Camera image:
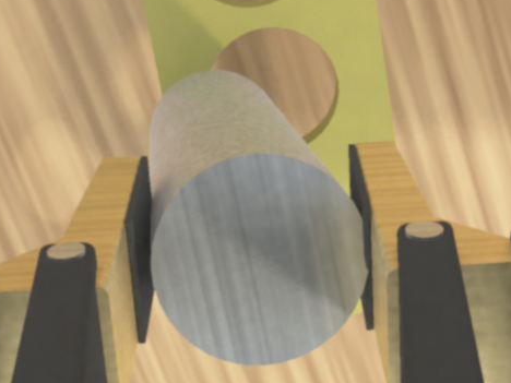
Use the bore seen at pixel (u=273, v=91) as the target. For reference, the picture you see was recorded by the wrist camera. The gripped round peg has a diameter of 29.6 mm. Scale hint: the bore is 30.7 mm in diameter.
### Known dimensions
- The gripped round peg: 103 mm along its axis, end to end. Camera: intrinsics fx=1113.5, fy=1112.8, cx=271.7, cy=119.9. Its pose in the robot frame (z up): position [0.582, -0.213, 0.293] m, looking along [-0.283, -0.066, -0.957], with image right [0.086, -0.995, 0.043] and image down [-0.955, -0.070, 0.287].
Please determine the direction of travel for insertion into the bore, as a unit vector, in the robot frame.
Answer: [0.00, 0.00, -1.00]
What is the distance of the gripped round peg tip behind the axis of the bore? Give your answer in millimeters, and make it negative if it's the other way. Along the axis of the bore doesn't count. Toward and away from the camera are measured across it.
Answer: 6.7
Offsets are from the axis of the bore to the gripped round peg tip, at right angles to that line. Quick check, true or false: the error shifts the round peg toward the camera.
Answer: False
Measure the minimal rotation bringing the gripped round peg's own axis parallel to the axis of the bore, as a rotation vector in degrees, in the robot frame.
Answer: [-3, -8, 0]
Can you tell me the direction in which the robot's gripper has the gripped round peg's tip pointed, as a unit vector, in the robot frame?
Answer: [-0.14, 0.06, -0.99]
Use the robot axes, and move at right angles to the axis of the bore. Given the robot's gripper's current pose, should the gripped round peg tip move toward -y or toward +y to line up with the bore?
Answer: -y
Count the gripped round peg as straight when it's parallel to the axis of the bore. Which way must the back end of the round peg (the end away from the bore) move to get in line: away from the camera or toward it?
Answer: Away from the camera
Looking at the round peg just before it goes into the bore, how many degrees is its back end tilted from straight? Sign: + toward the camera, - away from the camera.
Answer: +7.6°
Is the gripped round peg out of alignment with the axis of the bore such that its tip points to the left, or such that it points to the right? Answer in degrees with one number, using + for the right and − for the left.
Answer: -4.4
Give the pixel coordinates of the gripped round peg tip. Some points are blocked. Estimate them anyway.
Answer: (215, 134)
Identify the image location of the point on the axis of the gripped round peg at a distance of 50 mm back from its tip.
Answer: (231, 180)
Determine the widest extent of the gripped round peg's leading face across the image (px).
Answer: 131 px
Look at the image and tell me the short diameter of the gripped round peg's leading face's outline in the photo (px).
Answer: 128 px
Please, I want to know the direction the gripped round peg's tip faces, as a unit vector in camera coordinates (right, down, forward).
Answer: [-0.11, -0.15, 0.98]
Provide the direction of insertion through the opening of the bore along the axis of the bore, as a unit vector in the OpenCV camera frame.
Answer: [-0.04, -0.29, 0.96]
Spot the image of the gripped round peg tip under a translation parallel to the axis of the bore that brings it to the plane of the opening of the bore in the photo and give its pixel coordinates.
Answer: (215, 123)
